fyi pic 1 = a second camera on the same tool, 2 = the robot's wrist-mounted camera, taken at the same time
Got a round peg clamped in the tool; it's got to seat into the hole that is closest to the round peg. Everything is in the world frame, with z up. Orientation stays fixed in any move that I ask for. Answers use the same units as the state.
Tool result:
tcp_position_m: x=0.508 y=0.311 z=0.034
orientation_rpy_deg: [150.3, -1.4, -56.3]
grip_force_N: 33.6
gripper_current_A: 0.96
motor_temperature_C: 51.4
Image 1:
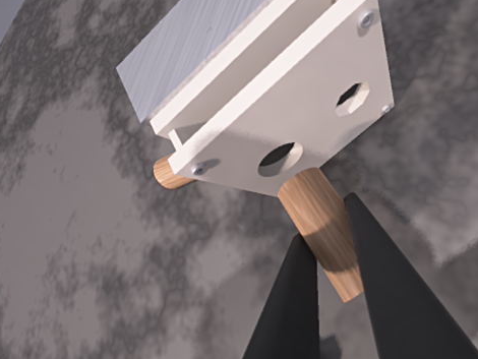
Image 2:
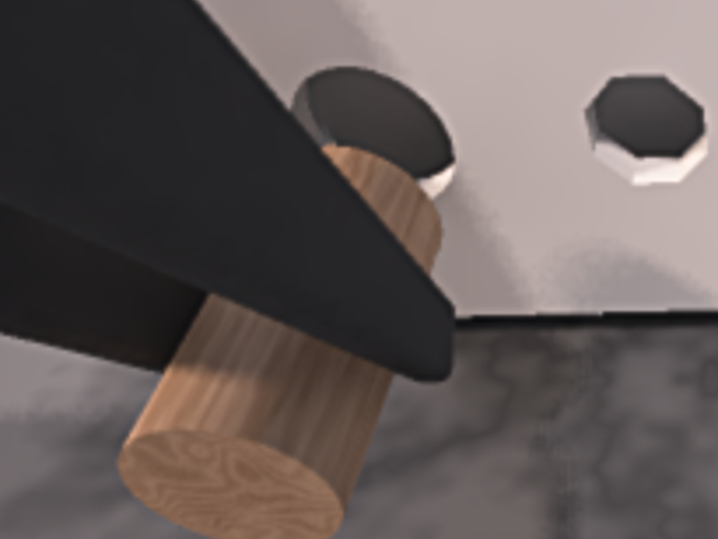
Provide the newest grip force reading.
33.6 N

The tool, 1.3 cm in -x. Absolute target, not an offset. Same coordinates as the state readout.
x=0.495 y=0.311 z=0.034
